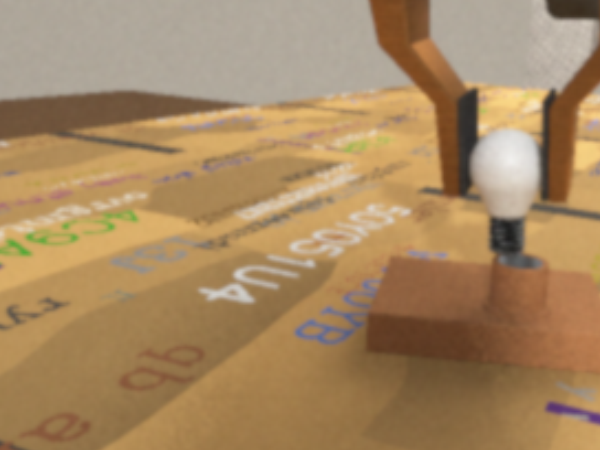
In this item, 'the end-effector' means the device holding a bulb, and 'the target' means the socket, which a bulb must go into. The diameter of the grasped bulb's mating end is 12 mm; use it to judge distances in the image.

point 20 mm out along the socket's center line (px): [526, 196]
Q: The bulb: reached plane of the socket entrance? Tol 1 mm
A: yes
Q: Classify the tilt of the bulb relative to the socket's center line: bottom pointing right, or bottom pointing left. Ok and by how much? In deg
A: 3.9° right
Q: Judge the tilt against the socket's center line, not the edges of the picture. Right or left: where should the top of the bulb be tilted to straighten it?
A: right
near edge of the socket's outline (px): [520, 268]
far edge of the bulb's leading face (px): [507, 245]
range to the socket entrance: 21.4 cm
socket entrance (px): [520, 261]
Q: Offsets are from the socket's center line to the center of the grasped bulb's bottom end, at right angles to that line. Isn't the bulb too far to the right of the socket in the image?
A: No
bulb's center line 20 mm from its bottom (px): [507, 187]
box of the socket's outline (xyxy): [498, 254, 543, 269]
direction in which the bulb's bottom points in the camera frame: [0.00, 0.99, 0.15]
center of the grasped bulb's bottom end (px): [506, 250]
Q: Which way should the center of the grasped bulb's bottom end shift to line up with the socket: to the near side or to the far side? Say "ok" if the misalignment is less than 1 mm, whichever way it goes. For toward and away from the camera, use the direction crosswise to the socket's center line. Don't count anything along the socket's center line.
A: near side
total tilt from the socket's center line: 4.0°
